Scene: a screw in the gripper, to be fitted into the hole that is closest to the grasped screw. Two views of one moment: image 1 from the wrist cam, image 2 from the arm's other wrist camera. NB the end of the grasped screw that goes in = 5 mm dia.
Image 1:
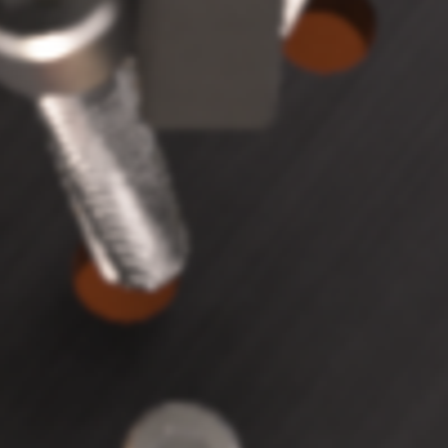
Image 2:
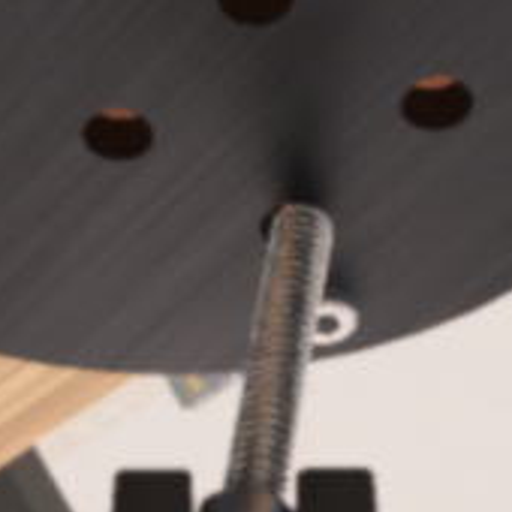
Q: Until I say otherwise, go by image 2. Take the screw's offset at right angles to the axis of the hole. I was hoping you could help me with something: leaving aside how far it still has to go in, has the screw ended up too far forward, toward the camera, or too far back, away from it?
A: forward

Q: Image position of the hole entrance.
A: [293, 227]

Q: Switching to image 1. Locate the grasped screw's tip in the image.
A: [142, 248]

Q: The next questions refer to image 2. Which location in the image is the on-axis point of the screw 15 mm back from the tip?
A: [277, 363]

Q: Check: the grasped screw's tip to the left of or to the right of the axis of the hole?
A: right

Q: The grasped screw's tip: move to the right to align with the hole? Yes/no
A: no

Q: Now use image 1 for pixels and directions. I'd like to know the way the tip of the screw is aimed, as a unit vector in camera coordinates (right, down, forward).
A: [0.16, 0.15, 0.98]

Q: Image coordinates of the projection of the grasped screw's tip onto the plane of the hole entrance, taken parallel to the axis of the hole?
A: [141, 251]

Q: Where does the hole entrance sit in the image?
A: [126, 269]

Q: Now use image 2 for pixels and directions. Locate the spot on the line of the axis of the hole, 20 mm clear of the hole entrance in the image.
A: [298, 418]

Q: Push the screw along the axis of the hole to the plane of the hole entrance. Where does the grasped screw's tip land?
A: [303, 219]

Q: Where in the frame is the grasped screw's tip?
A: [303, 223]

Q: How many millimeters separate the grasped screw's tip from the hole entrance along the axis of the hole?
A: 0.5 mm

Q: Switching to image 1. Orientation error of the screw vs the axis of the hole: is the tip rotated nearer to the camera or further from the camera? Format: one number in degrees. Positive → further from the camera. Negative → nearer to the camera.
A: 1
